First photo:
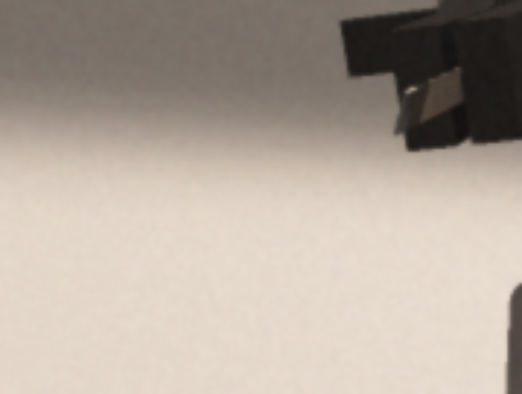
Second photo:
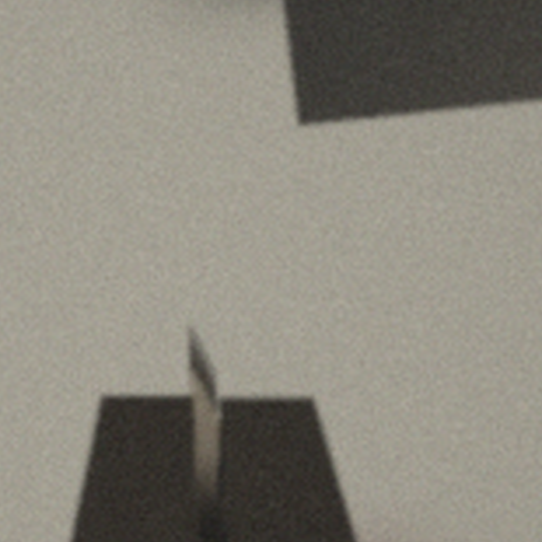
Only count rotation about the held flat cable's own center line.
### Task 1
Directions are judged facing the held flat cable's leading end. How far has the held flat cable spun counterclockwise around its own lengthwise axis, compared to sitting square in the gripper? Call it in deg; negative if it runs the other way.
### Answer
-25

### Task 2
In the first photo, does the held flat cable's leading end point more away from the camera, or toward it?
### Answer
toward

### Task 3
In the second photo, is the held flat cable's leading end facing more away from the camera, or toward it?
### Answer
away

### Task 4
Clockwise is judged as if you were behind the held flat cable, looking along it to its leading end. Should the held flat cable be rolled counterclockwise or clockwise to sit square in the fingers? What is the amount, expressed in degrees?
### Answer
25 degrees clockwise
